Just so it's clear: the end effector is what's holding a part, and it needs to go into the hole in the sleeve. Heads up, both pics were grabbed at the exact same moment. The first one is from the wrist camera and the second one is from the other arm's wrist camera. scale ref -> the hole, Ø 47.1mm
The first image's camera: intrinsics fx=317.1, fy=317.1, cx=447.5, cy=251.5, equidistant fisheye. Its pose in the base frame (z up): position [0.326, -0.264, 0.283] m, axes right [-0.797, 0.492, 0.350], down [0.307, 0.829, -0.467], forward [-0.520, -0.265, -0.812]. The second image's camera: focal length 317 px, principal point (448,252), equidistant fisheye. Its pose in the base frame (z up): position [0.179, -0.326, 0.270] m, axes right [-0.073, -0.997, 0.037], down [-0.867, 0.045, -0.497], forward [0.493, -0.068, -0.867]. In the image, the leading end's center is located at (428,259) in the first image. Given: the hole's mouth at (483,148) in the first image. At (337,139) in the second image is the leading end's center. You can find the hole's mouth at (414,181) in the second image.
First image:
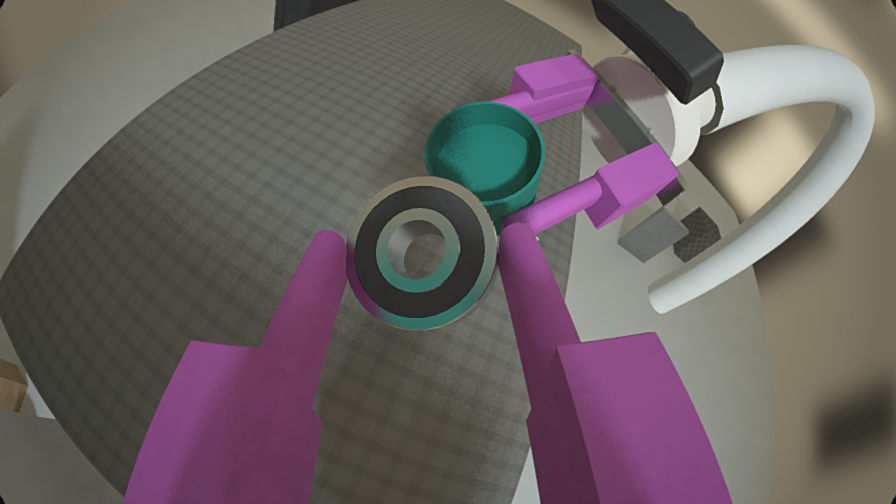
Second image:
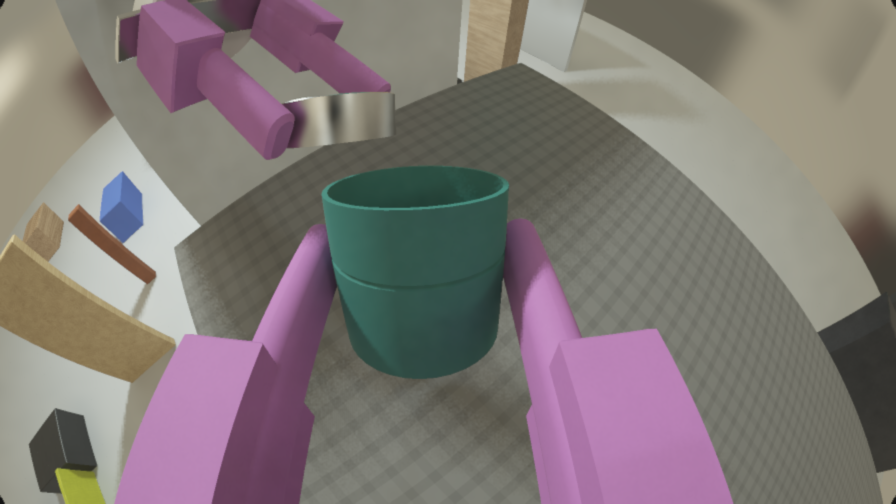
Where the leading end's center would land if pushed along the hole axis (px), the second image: (339,164)
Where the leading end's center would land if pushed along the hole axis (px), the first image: (435,264)

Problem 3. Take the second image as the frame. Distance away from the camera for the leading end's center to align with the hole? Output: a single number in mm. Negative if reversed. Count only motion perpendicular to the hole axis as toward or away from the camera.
-45.2
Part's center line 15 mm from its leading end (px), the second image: (334,101)

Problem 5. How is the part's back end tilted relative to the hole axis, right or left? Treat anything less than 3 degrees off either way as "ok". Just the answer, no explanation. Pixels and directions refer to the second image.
ok
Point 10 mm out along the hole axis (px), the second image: (413,144)

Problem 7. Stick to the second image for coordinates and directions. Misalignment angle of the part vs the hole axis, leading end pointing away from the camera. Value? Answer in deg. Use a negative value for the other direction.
0
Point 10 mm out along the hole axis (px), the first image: (482,135)

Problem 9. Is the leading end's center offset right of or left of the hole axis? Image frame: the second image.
Left

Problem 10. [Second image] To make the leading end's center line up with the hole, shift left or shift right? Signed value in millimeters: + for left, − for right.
-23.8
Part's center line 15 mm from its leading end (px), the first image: (417,249)
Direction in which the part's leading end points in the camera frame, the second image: [0.01, 0.90, 0.43]
